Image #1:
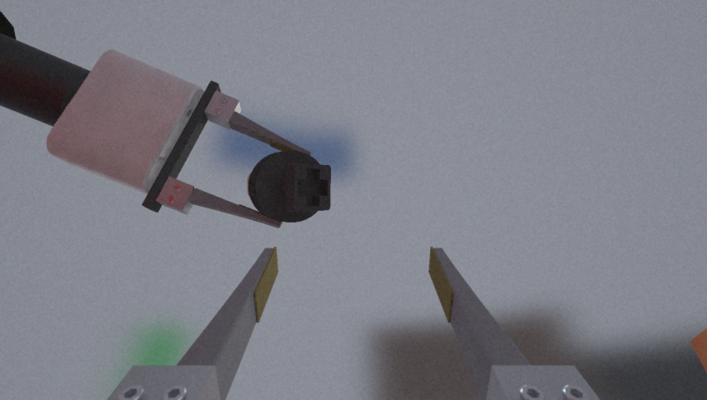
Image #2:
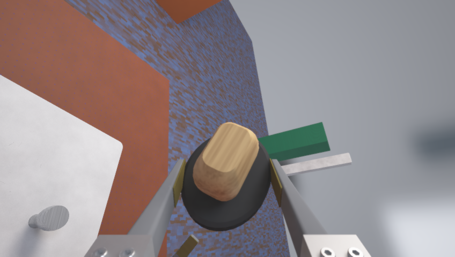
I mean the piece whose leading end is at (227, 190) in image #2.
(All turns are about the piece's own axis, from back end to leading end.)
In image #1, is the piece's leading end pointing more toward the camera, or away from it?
Toward

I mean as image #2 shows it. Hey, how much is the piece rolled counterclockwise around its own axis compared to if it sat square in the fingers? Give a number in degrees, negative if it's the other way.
-27.3

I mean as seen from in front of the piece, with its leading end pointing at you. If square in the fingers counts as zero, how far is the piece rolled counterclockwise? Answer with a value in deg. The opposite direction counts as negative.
27.3

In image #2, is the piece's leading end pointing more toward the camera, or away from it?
Away
